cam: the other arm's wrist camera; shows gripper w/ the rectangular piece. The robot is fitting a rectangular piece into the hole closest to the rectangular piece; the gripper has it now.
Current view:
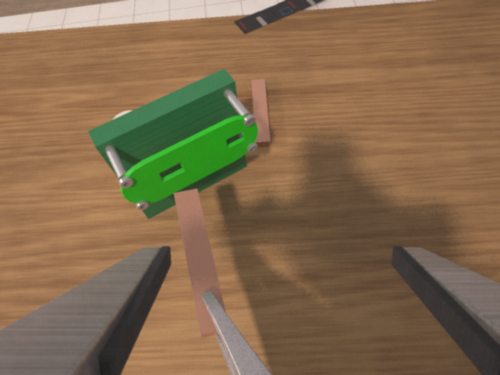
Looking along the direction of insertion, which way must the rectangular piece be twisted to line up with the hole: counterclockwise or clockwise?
counterclockwise
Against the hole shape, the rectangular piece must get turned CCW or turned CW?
CCW
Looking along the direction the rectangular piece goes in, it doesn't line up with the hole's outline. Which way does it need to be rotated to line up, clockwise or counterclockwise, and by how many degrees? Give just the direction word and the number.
counterclockwise 8.7
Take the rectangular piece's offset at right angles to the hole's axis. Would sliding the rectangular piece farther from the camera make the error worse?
No
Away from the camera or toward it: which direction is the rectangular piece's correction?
Away from the camera.
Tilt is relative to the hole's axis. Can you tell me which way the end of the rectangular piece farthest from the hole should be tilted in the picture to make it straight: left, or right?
Right
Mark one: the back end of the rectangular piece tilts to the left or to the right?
left
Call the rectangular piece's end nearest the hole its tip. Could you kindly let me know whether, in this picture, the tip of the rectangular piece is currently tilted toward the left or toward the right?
The tip is tilted toward the right.
